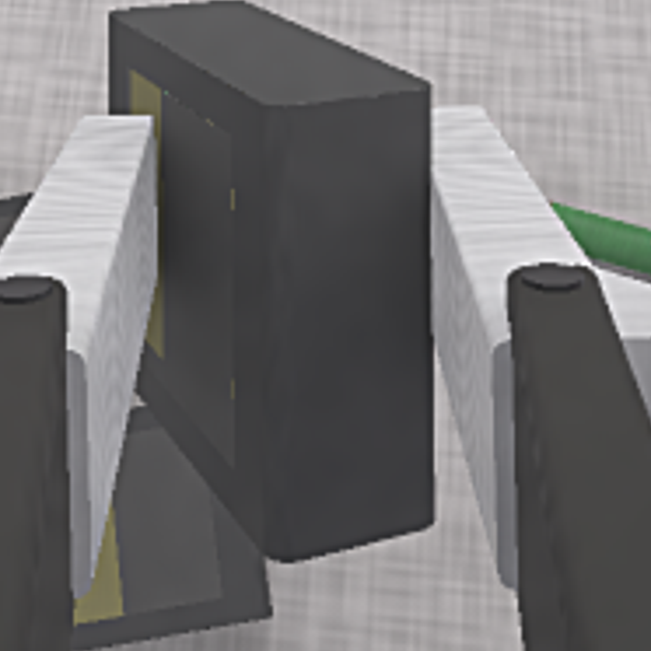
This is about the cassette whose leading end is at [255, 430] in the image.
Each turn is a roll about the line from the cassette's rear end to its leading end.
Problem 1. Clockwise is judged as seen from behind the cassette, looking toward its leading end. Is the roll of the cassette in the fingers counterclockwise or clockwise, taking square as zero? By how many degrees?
counterclockwise, 24°
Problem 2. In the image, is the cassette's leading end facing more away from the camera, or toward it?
away
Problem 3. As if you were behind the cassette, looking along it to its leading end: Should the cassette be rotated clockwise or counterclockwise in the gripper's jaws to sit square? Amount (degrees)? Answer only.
clockwise, 24°
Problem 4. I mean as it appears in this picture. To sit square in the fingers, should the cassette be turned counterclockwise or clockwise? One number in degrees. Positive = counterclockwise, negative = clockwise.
-24
